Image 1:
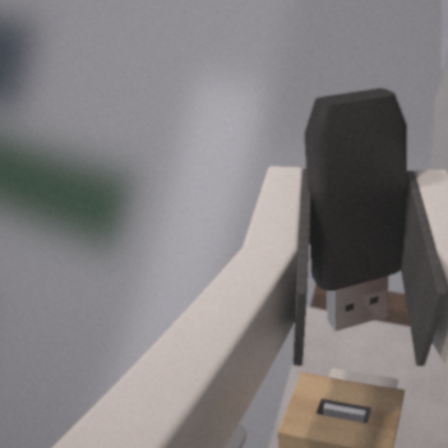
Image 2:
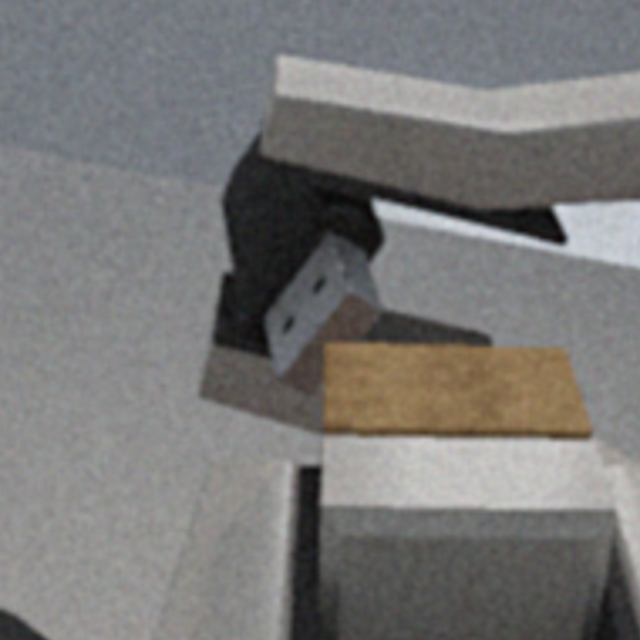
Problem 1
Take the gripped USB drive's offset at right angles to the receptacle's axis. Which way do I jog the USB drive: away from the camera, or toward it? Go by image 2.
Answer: away
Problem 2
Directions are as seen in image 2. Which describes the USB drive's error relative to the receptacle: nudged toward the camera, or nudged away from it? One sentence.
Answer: It's nudged toward the camera.
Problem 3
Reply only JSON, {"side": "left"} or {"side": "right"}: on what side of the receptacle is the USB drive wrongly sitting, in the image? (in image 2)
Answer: {"side": "left"}
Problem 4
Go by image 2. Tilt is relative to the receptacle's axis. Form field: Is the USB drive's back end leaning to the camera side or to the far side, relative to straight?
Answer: The back end leans 5° to the camera side.
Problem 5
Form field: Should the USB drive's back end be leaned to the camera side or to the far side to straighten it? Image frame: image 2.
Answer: The back end should be leaned 5° to the far side.
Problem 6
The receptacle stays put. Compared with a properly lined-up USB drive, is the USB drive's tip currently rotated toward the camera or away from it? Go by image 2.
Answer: The tip is rotated 5° away from the camera.
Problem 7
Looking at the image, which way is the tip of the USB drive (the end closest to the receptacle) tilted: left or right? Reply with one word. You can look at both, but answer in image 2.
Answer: right
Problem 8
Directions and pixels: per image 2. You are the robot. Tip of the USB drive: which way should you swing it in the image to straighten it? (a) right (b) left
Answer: b
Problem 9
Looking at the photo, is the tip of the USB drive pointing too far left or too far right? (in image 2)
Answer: It's pointing too far right.
